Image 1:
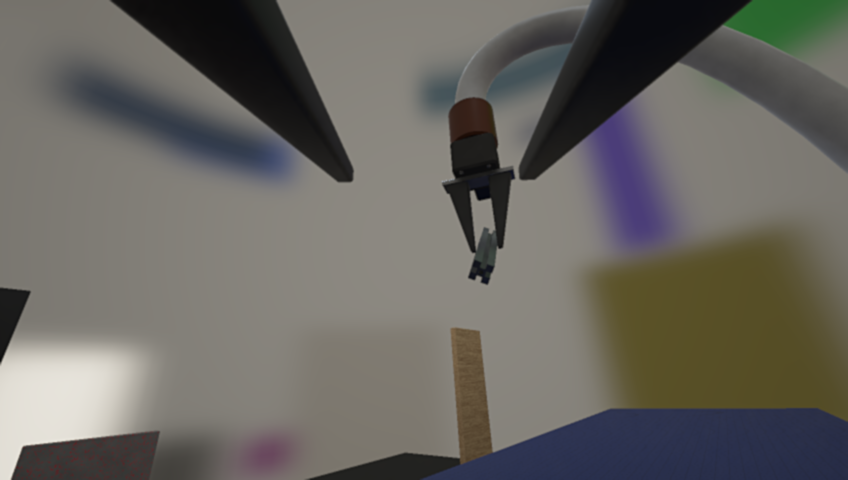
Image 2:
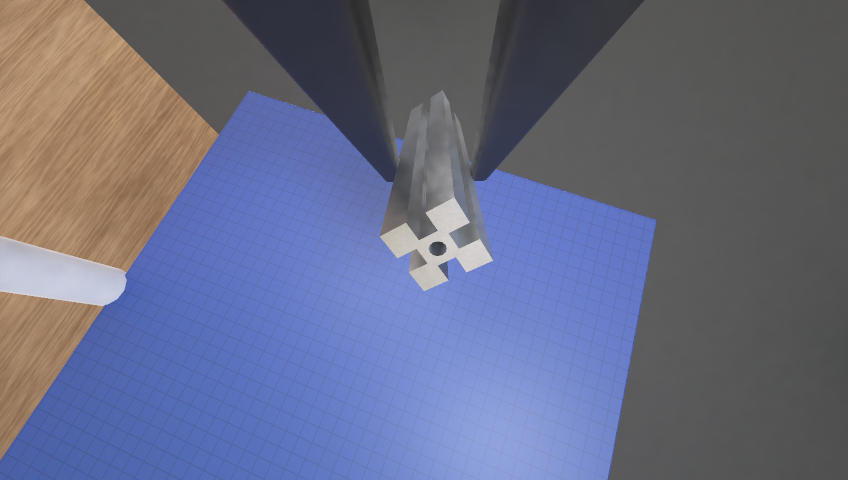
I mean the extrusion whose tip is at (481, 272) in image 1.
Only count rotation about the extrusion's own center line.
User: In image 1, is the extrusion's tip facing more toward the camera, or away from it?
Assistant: Toward

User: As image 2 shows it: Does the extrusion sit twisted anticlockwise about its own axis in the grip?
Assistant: Yes

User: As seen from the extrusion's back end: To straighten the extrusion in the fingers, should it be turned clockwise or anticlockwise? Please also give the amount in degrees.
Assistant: Clockwise, 30 degrees

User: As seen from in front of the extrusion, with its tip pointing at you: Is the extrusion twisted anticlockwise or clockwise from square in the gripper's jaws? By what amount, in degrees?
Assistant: Clockwise, 30 degrees

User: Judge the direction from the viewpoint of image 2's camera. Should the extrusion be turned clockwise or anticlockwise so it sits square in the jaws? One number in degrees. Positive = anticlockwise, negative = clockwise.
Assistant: -30
